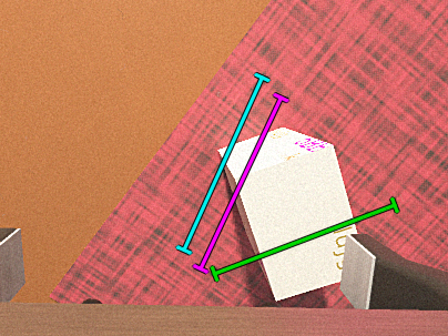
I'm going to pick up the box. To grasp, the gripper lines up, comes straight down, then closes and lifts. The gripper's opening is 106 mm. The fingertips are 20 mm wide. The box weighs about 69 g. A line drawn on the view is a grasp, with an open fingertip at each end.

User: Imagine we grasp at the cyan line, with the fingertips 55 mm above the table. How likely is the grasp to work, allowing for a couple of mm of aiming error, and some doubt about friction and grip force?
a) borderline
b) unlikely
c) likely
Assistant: b
